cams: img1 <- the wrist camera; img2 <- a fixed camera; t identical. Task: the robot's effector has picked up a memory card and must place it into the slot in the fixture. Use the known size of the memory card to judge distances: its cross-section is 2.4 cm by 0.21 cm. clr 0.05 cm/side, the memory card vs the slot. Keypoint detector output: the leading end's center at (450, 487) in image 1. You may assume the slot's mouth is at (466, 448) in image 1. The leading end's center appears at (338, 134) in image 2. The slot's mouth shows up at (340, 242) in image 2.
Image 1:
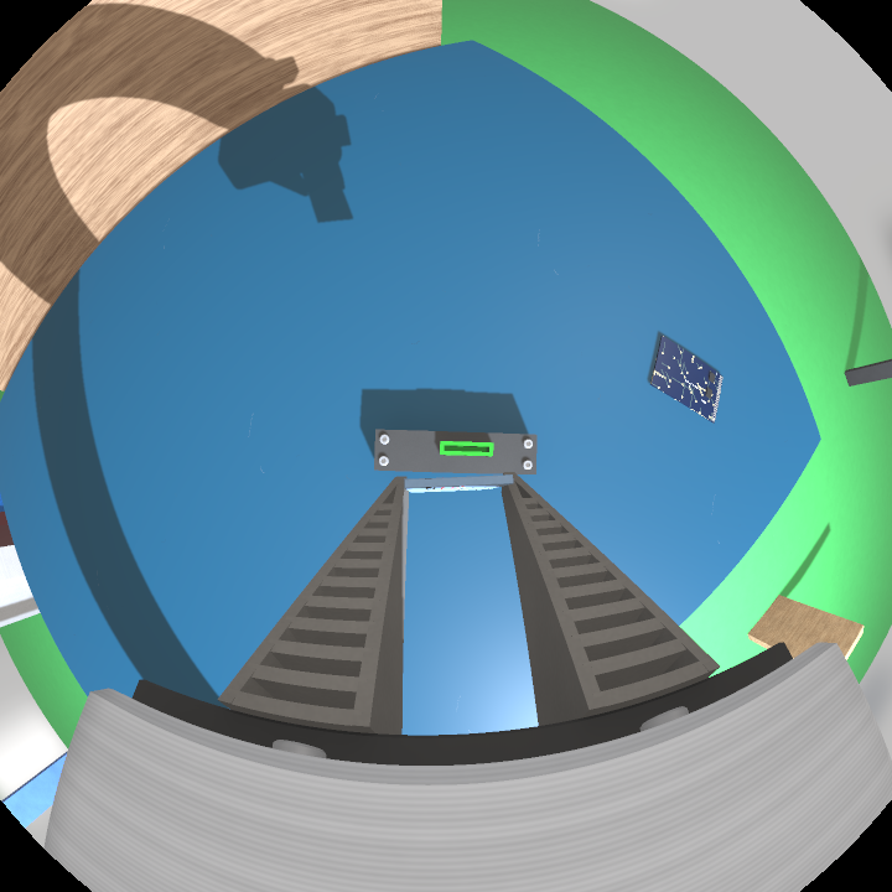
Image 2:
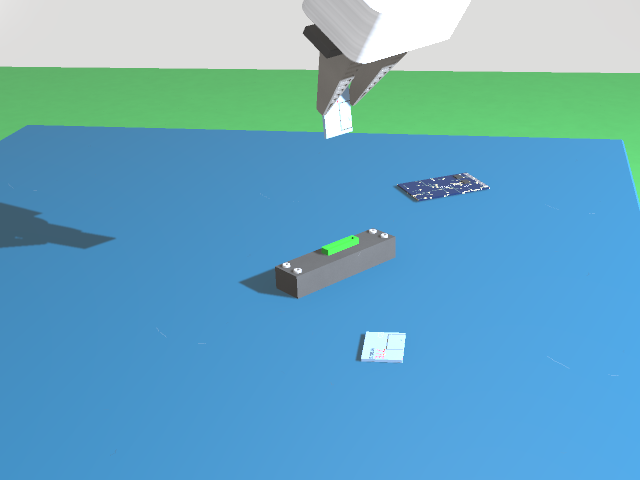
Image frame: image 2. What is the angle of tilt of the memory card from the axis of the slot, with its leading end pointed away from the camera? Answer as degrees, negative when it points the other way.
-6

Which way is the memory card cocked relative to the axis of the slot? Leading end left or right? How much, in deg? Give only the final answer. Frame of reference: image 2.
right, 3 degrees

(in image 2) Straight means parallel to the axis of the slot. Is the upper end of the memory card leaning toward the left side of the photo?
Yes

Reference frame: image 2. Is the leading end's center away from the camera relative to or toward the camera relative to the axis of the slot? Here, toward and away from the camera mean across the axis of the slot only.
toward

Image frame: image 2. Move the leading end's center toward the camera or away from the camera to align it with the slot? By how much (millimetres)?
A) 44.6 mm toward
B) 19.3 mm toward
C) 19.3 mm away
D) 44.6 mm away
C

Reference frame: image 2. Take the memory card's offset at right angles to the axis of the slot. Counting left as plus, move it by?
1.5 mm

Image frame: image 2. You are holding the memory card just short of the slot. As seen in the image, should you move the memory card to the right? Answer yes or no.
No

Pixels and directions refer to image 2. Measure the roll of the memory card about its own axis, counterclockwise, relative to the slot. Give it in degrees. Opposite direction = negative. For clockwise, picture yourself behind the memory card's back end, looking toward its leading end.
4

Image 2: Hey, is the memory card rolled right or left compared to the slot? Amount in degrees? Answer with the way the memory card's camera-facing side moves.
right, 4 degrees

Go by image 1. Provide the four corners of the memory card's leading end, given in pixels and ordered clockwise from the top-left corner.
(411, 485), (488, 482), (489, 489), (411, 492)

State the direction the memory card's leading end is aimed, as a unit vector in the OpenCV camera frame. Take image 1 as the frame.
[-0.05, 0.16, 0.99]

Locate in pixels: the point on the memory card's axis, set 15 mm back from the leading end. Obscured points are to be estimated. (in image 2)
(336, 111)

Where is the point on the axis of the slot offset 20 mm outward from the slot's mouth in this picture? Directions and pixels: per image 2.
(339, 216)

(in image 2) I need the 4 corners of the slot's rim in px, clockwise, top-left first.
(325, 247), (351, 236), (354, 237), (328, 248)

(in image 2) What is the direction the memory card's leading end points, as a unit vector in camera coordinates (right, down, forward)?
[0.10, 0.95, 0.30]

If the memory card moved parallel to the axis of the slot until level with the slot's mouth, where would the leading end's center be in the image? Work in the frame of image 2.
(342, 253)

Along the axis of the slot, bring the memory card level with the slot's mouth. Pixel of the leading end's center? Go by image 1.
(444, 476)
